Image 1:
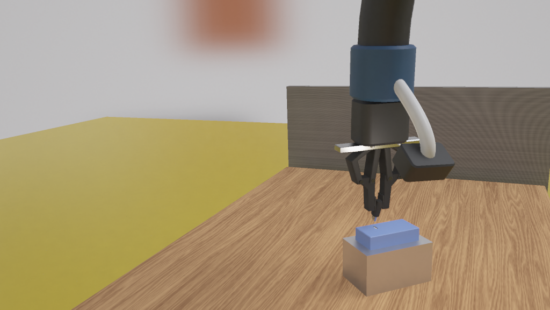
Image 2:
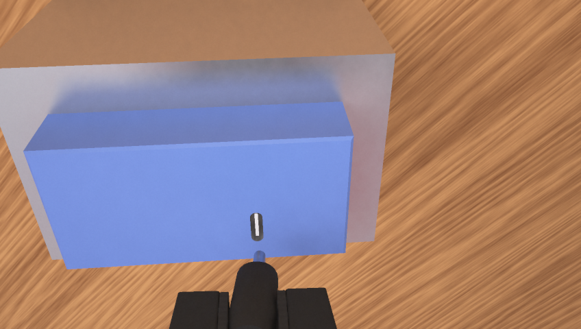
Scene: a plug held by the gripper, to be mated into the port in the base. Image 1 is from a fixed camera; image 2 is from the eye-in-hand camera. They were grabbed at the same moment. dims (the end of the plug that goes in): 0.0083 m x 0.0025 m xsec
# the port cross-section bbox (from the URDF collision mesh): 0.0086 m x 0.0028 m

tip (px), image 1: [373, 219]
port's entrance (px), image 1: [375, 227]
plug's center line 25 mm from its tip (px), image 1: [378, 202]
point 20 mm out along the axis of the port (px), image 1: [375, 211]
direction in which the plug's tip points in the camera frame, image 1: [-0.15, 0.87, 0.46]
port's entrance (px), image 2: [256, 227]
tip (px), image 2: [259, 267]
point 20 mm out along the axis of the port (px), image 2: [258, 295]
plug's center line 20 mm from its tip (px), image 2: [252, 321]
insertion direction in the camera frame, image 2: [-0.07, -0.57, 0.82]
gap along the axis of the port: 8.5 mm
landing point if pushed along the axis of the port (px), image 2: [258, 240]
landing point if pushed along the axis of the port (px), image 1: [373, 226]
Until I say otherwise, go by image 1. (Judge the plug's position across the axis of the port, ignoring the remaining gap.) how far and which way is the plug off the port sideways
2.4 mm left
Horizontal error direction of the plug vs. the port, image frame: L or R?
L
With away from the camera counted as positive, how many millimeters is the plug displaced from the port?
3.3 mm
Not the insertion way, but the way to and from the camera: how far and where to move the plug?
3.3 mm closer to the camera
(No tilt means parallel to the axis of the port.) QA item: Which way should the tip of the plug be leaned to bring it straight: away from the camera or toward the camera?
The tip should be leaned 13° toward the camera.
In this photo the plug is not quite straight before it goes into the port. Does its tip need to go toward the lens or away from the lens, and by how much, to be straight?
Toward the lens, 13°
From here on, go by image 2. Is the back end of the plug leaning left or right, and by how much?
Left, 5°
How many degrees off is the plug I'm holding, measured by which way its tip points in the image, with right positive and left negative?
5°
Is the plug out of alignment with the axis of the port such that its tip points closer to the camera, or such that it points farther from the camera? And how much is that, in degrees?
farther, 18°
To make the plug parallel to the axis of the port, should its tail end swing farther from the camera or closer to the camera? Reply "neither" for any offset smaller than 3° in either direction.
farther
